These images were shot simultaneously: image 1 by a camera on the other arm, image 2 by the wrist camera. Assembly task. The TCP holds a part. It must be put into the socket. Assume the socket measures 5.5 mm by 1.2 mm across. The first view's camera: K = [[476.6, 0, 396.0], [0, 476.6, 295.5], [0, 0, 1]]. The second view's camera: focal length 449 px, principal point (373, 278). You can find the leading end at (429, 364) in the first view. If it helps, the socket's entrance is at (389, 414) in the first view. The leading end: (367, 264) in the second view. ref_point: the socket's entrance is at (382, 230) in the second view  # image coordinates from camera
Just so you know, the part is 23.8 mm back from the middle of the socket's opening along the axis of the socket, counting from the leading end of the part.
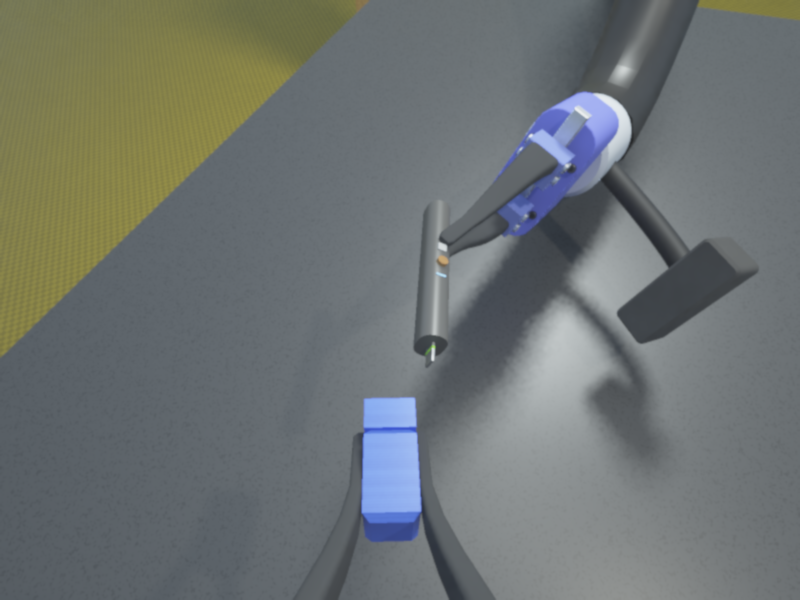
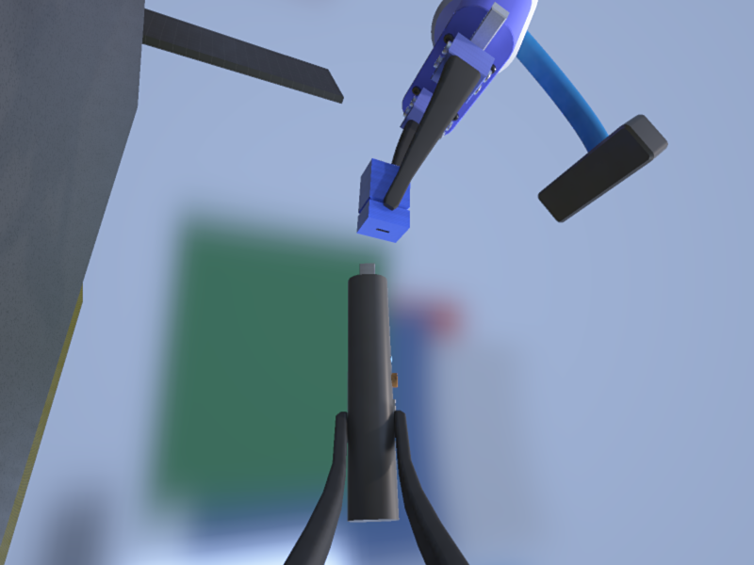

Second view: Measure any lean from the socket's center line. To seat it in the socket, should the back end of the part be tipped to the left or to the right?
left
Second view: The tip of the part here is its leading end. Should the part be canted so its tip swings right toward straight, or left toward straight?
Right
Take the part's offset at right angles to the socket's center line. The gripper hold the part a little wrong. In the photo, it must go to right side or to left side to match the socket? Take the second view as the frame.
Right side
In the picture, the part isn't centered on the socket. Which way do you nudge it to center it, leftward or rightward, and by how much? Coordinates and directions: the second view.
Rightward, 5.2 mm
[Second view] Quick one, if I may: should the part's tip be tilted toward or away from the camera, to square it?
Toward
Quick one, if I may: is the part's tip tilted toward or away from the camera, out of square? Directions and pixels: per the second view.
Away
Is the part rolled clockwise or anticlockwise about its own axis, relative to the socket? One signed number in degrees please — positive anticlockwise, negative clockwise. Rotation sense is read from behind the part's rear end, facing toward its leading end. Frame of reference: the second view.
22
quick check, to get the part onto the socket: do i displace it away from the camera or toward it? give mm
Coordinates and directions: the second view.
away from the camera, 16.2 mm
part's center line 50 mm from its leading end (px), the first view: (434, 256)
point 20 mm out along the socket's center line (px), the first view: (388, 355)
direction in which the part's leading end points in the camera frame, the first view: [-0.09, 0.75, -0.65]
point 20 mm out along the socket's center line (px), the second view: (380, 275)
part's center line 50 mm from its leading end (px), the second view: (370, 411)
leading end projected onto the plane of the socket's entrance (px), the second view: (370, 206)
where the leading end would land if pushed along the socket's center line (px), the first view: (435, 431)
